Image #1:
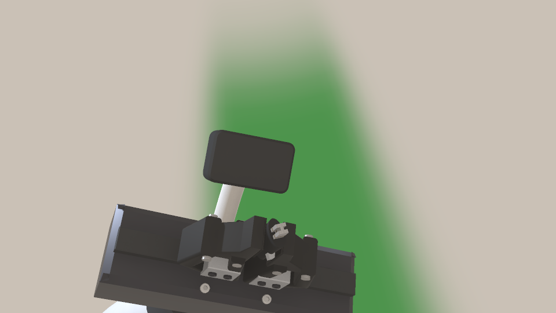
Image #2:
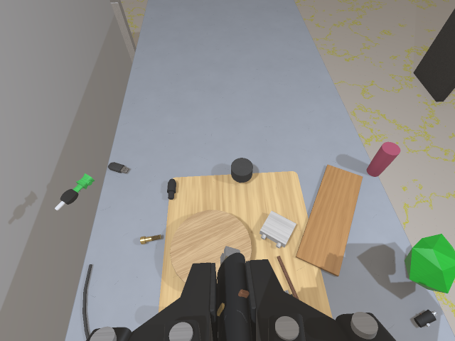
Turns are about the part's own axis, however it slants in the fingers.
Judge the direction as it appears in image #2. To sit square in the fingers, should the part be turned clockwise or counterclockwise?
Counterclockwise
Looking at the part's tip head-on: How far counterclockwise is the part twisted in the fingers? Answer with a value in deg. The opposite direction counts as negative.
+24.6
